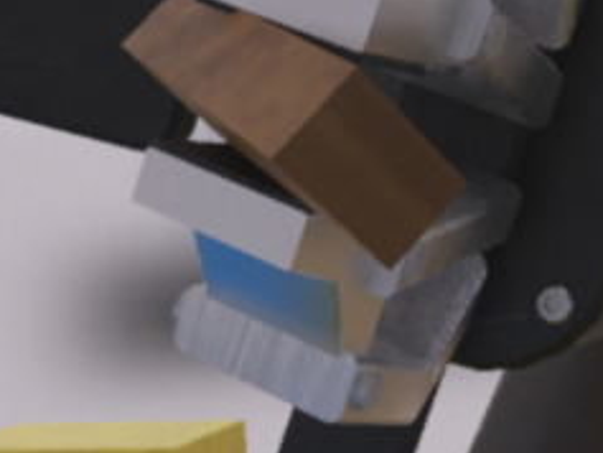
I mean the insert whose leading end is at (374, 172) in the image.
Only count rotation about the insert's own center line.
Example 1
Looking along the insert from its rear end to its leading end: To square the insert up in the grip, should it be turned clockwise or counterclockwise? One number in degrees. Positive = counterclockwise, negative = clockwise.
-27

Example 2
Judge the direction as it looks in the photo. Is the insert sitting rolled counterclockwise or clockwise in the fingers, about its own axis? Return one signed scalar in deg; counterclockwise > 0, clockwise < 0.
-27

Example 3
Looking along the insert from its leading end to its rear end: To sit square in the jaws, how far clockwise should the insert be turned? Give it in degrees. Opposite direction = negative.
-27
